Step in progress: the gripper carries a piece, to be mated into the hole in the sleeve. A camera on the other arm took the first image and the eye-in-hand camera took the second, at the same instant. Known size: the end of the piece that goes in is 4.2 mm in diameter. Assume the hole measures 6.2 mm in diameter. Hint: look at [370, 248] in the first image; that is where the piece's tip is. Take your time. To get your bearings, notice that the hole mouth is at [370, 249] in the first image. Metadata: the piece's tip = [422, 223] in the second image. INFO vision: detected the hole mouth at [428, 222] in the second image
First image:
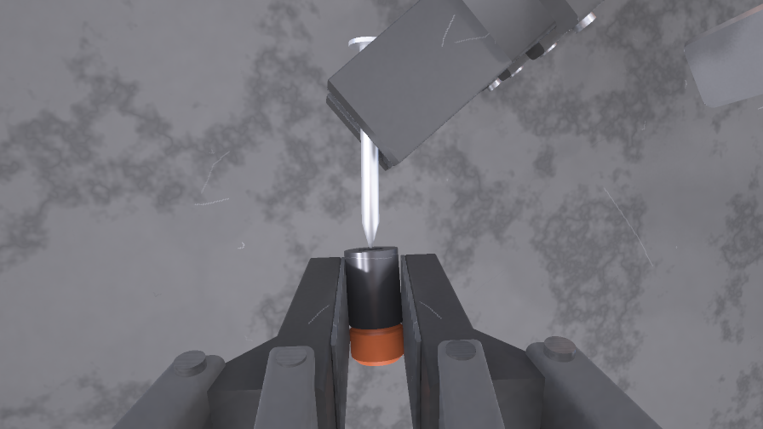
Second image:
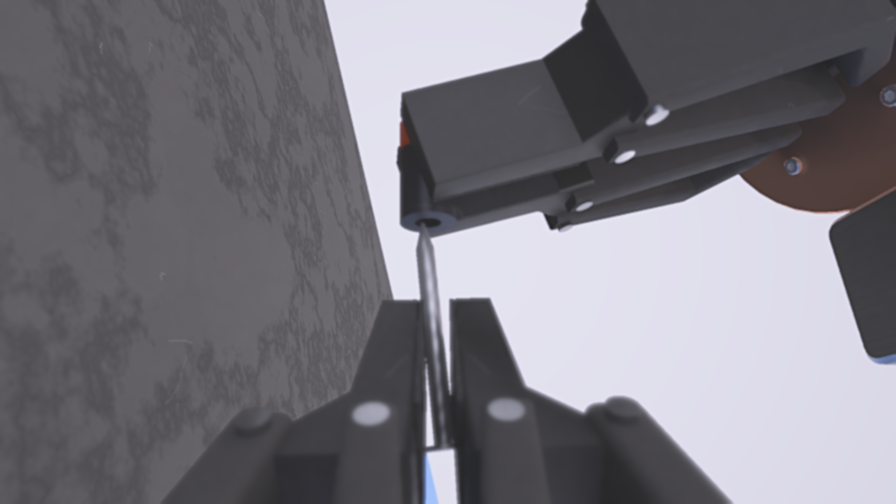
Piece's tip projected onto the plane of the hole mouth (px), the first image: [370, 248]
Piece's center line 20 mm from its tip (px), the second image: [431, 308]
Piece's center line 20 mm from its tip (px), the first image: [369, 165]
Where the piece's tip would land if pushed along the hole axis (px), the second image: [422, 222]
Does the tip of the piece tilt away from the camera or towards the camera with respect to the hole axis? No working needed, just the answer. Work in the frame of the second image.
Away
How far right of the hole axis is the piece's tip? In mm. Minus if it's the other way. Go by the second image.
-1
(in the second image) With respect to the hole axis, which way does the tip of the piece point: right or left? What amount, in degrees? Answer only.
Left, 4°
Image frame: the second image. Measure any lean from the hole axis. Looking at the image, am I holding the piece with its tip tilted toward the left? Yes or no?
Yes
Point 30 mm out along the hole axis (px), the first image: [362, 124]
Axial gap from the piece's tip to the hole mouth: 0 mm
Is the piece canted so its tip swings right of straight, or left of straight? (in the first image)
Left
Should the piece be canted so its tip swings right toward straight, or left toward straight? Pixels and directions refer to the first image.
Right
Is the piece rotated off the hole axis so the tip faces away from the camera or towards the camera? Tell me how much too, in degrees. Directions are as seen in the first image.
Away, 4°
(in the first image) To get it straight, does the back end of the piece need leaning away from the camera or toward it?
Away from the camera
